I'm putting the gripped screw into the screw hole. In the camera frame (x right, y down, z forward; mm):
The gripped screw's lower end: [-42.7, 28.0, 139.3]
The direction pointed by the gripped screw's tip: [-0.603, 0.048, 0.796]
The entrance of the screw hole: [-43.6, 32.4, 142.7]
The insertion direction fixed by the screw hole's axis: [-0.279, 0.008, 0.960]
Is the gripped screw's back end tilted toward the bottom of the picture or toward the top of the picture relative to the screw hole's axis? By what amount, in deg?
2° up
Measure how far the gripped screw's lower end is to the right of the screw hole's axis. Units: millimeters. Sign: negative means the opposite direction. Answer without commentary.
0
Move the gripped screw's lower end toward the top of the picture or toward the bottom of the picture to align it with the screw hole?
down
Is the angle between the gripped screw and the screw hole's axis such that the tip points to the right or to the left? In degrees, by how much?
21° left
